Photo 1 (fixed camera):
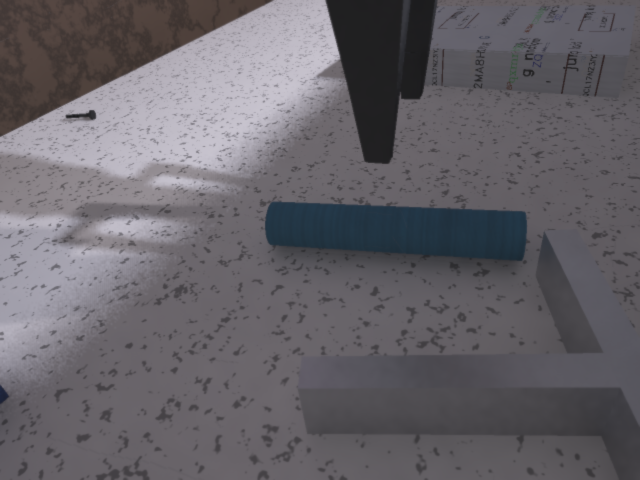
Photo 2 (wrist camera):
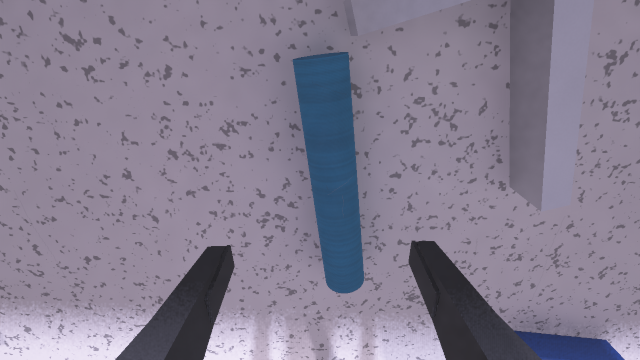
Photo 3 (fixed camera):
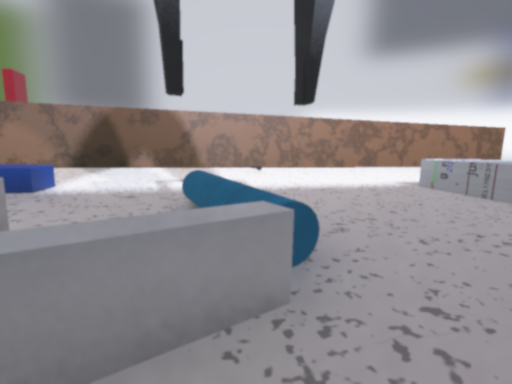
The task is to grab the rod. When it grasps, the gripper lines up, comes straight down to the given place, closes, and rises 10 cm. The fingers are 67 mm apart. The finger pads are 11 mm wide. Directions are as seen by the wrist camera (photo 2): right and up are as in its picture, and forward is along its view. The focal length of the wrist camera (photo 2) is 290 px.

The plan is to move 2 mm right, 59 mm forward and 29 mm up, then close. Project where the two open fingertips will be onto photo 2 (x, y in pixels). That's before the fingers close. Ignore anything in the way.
(267, 180) and (382, 177)

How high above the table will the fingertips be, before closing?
5 mm

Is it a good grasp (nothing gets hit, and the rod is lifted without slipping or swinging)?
Yes
